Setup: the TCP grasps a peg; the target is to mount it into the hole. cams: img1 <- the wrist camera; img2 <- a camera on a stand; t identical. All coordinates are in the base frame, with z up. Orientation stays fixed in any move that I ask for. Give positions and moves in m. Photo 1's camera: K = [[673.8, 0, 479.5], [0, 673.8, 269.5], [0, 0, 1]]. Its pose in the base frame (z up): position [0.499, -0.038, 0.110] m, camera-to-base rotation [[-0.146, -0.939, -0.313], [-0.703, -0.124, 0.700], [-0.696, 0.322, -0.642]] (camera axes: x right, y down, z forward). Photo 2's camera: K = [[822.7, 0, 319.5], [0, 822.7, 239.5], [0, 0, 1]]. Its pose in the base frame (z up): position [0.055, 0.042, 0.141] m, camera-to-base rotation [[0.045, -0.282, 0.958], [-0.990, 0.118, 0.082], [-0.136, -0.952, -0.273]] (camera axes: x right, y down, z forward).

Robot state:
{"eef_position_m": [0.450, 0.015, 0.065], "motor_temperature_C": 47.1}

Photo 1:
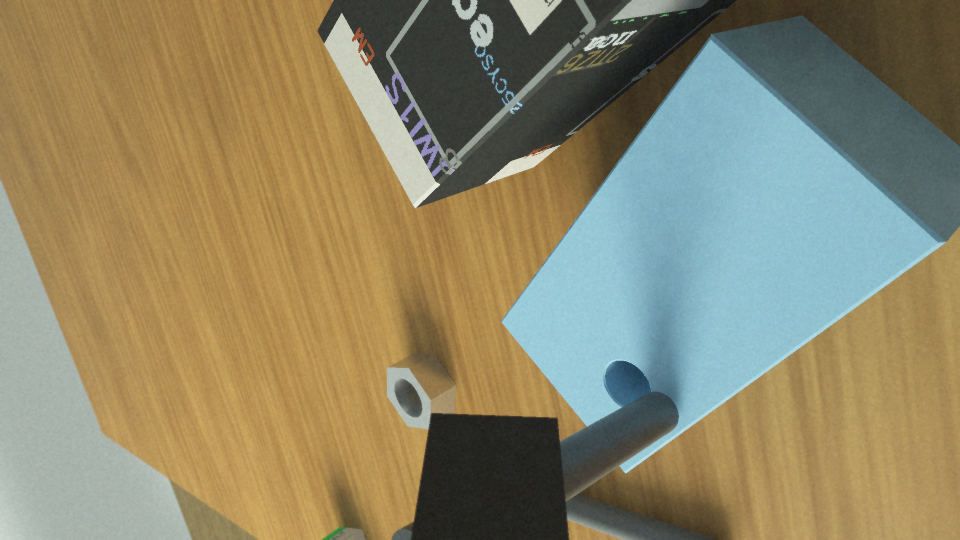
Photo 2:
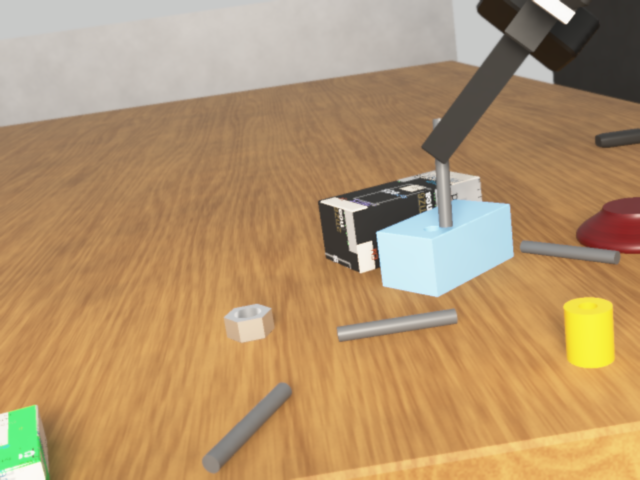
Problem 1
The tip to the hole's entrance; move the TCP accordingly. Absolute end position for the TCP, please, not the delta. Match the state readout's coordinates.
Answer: [0.453, 0.021, 0.064]

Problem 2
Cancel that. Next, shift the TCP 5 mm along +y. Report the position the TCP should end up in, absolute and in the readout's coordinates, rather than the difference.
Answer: [0.450, 0.020, 0.065]
